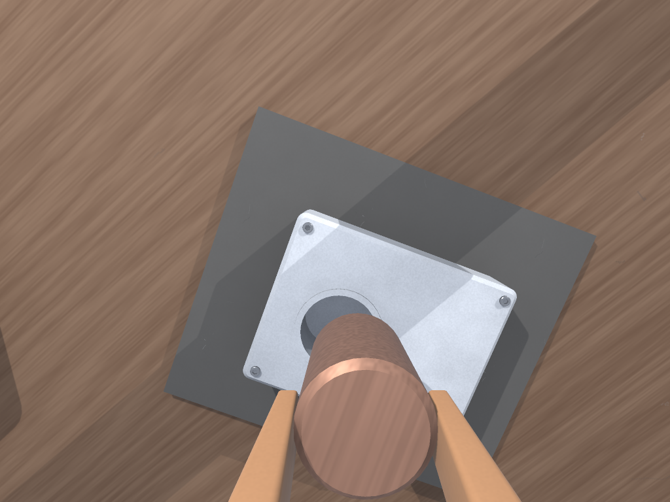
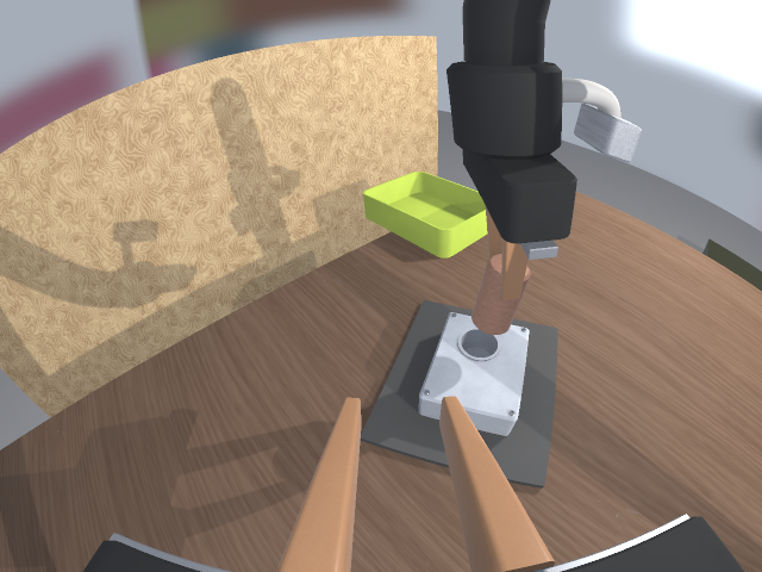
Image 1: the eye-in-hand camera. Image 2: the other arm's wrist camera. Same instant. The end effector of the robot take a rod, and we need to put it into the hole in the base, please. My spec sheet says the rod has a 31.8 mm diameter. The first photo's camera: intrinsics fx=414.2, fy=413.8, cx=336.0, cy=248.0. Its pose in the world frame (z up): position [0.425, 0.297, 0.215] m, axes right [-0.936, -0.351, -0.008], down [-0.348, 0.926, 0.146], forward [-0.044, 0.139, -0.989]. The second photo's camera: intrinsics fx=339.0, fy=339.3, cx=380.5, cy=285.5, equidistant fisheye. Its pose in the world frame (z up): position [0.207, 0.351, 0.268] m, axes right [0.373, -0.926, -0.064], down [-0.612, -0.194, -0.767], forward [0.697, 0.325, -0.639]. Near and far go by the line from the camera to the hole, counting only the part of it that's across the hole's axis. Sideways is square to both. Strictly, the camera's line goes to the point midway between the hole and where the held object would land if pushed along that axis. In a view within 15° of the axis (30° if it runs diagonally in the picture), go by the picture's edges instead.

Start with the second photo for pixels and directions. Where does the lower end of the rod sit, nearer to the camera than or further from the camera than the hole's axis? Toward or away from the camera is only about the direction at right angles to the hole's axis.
nearer

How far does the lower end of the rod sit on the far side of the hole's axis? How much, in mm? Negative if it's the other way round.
-5.2

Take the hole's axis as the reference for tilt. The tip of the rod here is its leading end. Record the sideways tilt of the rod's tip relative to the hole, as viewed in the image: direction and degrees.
Left, 6°
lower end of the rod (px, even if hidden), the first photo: (357, 357)
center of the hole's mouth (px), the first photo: (338, 332)
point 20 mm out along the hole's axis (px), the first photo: (338, 350)
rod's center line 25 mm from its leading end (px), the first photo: (360, 383)
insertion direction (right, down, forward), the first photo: [0.01, -0.15, 0.99]
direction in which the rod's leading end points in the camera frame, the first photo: [0.02, -0.04, 1.00]
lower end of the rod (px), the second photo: (490, 321)
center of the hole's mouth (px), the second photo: (479, 343)
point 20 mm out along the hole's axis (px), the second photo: (483, 327)
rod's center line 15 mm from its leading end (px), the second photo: (495, 307)
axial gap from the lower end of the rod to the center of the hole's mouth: 32.8 mm
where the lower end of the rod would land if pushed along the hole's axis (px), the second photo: (484, 348)
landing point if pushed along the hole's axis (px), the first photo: (353, 326)
